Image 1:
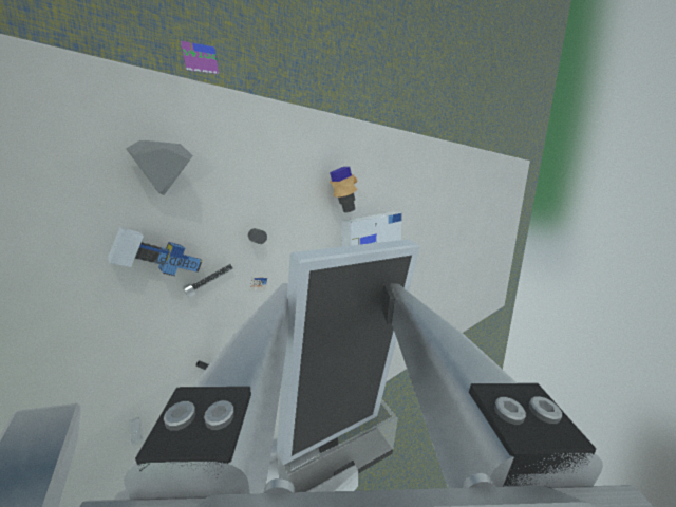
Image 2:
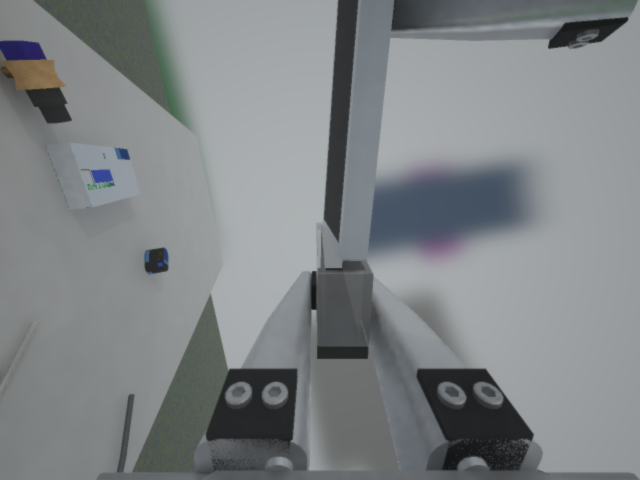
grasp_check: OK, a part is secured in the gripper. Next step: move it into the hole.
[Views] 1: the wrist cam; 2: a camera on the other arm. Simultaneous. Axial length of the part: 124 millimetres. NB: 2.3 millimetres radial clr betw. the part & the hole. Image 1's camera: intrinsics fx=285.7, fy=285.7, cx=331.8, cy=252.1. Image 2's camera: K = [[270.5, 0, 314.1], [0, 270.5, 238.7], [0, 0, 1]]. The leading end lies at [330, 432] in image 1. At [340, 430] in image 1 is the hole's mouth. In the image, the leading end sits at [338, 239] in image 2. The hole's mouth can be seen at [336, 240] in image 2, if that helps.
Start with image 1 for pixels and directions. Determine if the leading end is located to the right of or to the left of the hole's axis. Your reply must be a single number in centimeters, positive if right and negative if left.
-0.59
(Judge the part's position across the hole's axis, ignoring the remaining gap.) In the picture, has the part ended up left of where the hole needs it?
Yes
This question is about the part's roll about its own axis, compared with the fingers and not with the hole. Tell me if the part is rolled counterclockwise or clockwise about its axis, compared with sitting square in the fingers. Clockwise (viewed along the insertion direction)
counterclockwise
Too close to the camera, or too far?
Too close.
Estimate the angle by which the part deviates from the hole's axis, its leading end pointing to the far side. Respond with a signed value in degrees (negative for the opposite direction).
1
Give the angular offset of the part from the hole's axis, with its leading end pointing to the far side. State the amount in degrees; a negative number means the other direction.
1
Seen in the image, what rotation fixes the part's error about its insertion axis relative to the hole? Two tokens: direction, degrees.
clockwise 3
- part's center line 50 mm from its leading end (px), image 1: [341, 371]
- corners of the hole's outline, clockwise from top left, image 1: [282, 446], [379, 400], [391, 416], [290, 468]
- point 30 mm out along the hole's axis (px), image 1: [342, 395]
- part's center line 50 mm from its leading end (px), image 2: [348, 122]
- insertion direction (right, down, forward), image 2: [0.00, 0.96, 0.29]
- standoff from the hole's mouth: 0.26 cm
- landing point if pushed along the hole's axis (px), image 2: [338, 245]
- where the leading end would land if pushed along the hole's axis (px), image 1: [330, 435]
